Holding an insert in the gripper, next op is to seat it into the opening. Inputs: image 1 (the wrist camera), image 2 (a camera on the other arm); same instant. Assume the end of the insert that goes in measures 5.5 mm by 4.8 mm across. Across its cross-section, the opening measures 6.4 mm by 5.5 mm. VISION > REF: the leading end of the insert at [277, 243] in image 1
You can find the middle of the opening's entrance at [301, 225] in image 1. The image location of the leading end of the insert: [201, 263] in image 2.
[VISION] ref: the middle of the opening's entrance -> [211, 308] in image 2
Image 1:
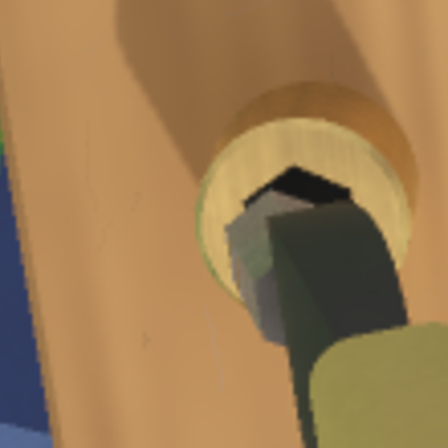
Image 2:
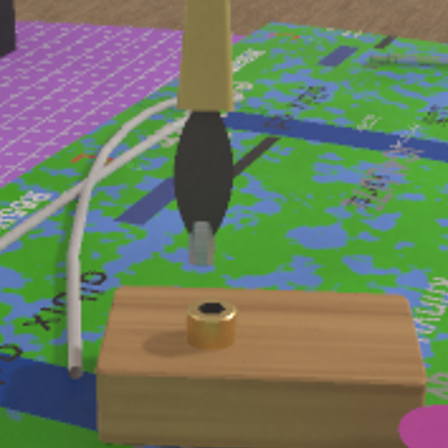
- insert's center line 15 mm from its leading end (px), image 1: [331, 338]
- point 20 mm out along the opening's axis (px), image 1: [260, 356]
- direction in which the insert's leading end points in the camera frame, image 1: [-0.15, -0.35, 0.92]
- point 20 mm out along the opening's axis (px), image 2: [212, 223]
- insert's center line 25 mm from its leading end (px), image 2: [204, 146]
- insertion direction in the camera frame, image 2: [0.03, 0.84, 0.54]
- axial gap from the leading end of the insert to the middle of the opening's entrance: 10.5 mm
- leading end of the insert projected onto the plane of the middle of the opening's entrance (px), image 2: [200, 307]
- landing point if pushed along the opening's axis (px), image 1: [297, 180]
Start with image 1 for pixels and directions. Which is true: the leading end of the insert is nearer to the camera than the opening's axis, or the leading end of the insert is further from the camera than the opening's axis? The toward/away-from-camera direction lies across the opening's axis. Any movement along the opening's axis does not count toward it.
nearer
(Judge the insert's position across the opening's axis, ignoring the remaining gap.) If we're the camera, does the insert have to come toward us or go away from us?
away from us
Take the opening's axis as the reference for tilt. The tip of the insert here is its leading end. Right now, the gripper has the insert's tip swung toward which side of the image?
Left
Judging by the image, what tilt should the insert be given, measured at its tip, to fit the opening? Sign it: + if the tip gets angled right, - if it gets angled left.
13.8°
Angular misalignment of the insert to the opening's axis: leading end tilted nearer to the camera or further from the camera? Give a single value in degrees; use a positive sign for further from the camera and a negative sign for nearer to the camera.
5.6
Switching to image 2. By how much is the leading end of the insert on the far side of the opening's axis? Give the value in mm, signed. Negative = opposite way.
0.2
